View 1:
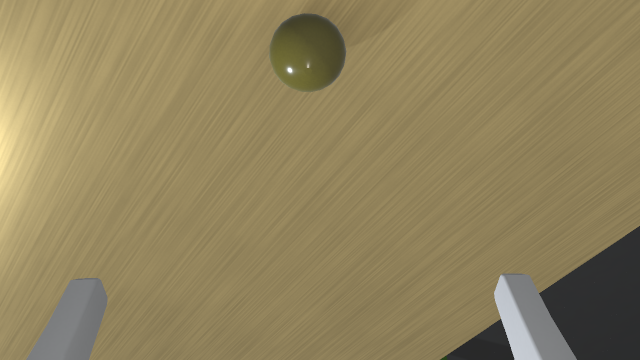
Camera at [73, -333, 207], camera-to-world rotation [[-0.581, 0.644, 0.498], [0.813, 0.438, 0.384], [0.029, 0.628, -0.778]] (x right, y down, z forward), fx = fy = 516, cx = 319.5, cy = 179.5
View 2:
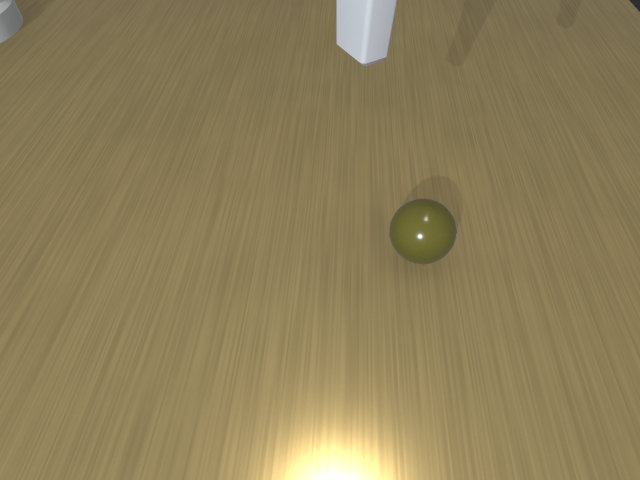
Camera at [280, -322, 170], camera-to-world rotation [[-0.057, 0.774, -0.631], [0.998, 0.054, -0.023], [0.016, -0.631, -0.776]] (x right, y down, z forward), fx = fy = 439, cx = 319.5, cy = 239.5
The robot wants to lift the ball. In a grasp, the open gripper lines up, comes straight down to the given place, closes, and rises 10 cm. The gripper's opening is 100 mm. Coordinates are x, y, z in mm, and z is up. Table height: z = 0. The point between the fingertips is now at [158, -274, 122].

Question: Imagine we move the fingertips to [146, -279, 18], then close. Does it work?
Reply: Yes

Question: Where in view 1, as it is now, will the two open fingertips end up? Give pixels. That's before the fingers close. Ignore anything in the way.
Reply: [180, 57] and [433, 58]

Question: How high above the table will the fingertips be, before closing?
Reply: 18 mm

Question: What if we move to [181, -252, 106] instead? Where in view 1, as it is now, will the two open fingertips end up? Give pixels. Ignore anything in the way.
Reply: [157, 314] and [473, 310]

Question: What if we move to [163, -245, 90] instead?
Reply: [213, 250] and [517, 247]

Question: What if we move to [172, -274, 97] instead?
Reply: [112, 247] and [440, 244]

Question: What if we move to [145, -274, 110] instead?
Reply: [136, 223] and [521, 220]

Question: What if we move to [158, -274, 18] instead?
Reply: [179, 87] and [422, 87]

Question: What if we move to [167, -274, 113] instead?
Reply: [102, 280] and [464, 276]

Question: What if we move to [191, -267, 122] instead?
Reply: [85, 359] and [429, 353]
